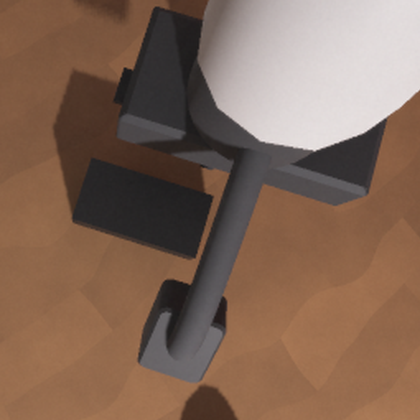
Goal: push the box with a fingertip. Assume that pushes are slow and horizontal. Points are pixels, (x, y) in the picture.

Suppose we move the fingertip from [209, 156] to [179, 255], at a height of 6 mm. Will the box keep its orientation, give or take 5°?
No

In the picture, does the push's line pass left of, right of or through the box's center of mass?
Right of it

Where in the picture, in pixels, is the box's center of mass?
[141, 209]

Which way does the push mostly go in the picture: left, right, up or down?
down
